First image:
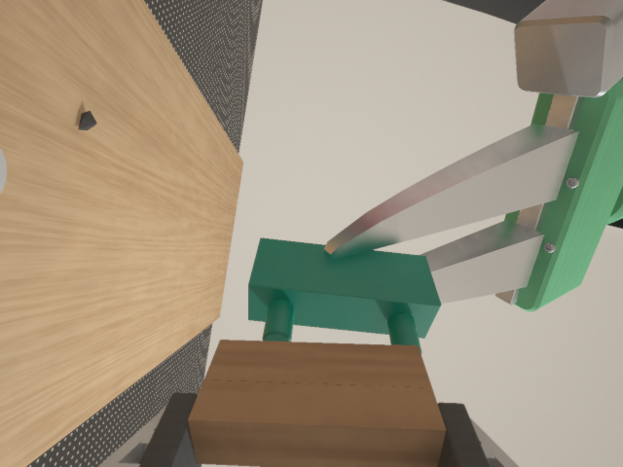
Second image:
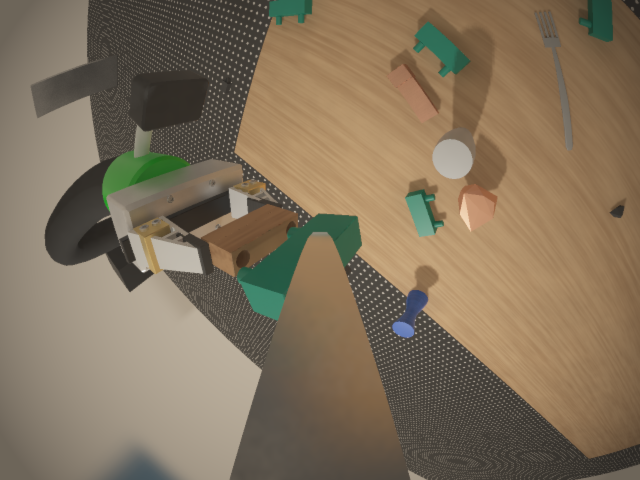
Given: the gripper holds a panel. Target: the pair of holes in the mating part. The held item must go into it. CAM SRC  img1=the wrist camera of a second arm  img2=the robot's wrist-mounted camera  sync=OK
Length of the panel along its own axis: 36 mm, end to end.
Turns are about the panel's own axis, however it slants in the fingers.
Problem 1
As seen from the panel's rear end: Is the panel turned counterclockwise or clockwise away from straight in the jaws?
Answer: Counterclockwise
